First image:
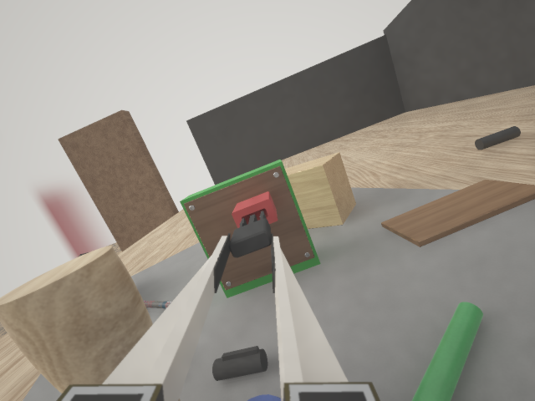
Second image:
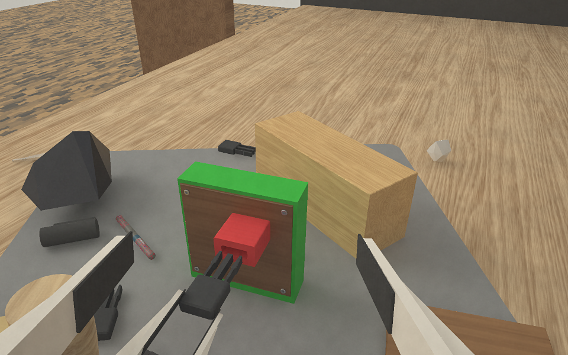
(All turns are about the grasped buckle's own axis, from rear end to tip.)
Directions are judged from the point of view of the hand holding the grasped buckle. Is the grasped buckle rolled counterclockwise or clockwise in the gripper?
Counterclockwise

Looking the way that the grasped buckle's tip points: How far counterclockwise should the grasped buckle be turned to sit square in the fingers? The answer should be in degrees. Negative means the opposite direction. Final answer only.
-22
